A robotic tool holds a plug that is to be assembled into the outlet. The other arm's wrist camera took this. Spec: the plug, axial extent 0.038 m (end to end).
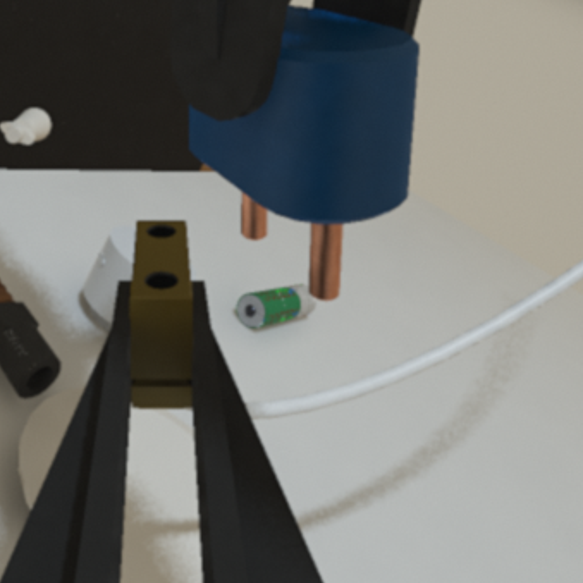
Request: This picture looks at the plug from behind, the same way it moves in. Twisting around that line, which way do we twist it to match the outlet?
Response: Clockwise.
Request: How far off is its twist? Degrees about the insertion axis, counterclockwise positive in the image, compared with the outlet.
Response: +24
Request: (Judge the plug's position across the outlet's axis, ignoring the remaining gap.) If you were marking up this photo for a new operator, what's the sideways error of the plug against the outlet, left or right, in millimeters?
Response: Right, 21.4 mm
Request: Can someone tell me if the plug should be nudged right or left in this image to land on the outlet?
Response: It should be nudged left.
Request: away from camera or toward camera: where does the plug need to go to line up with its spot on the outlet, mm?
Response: away from camera, 22.9 mm
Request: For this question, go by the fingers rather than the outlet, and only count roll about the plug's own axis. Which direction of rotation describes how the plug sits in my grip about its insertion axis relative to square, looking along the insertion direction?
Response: Clockwise
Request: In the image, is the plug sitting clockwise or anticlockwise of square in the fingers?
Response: clockwise
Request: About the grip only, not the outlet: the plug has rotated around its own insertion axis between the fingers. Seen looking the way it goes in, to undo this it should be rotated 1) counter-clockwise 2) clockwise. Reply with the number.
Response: 1
